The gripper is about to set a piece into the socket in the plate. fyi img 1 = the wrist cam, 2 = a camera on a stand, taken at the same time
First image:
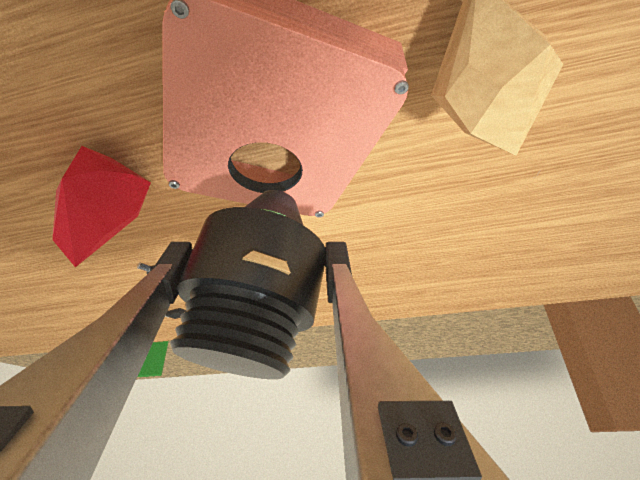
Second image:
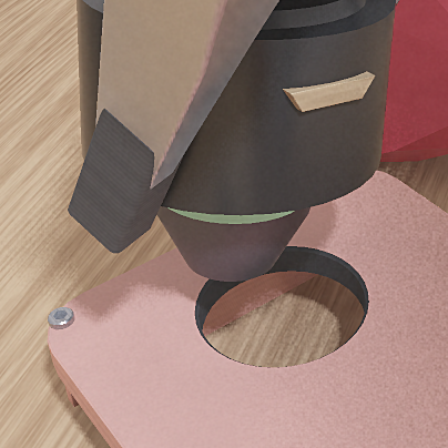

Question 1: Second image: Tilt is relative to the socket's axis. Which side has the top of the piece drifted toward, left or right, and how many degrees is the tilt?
Right, 7.6°

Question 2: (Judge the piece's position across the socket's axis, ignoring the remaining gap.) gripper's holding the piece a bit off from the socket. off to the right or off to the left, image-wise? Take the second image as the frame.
to the left

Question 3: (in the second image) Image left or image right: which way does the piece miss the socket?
Image left

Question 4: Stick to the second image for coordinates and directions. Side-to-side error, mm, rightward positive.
-9.6 mm

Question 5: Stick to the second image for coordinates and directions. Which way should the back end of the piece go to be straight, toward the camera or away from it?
Toward the camera, by 8.5°.

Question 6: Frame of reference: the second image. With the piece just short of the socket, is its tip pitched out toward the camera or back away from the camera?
Out toward the camera

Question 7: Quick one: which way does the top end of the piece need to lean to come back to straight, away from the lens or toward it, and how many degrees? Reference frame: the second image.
Toward the lens, 8.5°
